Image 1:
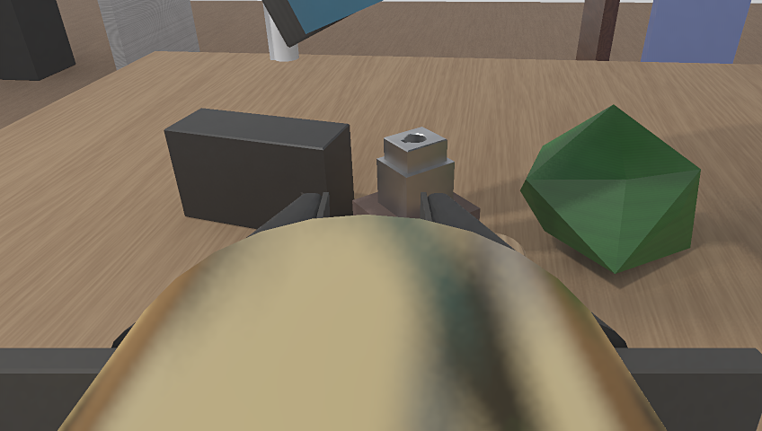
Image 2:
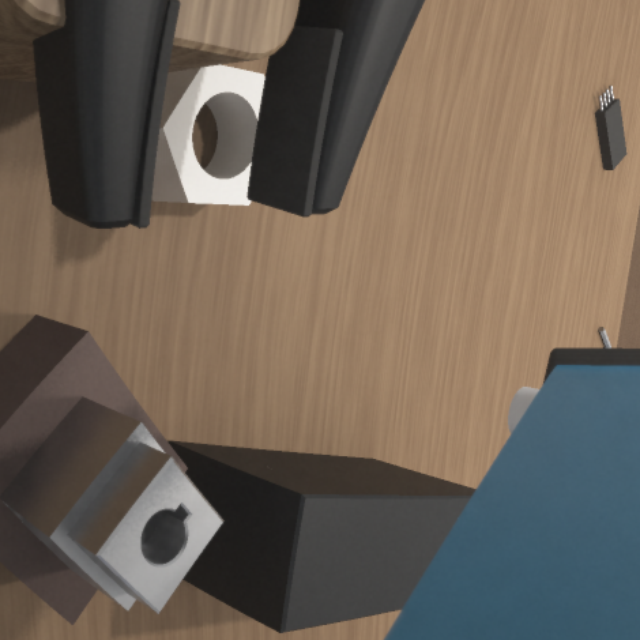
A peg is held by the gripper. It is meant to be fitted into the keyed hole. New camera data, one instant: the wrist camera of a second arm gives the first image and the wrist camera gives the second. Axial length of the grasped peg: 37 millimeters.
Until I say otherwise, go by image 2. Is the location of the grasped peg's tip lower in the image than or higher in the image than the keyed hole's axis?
Higher
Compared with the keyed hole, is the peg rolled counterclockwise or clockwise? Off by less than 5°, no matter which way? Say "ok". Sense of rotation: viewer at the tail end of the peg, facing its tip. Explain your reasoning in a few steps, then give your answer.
Across its tip, its midline runs from (519, 389) to (522, 434)
Matched to the keyed hole, that would run from (515, 394) to (527, 428)
So it's rolled about 22° clockwise
=> Clockwise
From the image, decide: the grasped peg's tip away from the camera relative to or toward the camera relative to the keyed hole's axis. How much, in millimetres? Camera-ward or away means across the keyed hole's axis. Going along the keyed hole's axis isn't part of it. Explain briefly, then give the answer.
Image 2: tip at (521, 412), keyed hole at (165, 538)
Image 1: tip at (286, 58), keyed hole at (415, 138)
Let g be the gap along the axis, d the offset away from image 2's camera, and s the offset downward in image 2
s ≈ -32.7 mm
In image 2 it looks 35.7 mm out along the axis: 0.65 g + 0.74 d + 0.17 s = 35.7
In image 1 it looks -38.4 mm across the axis (right is positive): -0.9 d + 0.45 s = -38.4
Solving: g = 33.5 mm, d = 26.3 mm
=> Away, 26.3 mm
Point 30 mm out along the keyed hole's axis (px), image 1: (415, 52)
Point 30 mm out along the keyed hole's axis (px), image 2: (318, 617)
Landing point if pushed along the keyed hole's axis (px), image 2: (348, 371)
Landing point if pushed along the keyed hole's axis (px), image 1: (298, 159)
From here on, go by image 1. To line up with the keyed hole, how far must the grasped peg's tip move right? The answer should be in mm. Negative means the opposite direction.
40.1
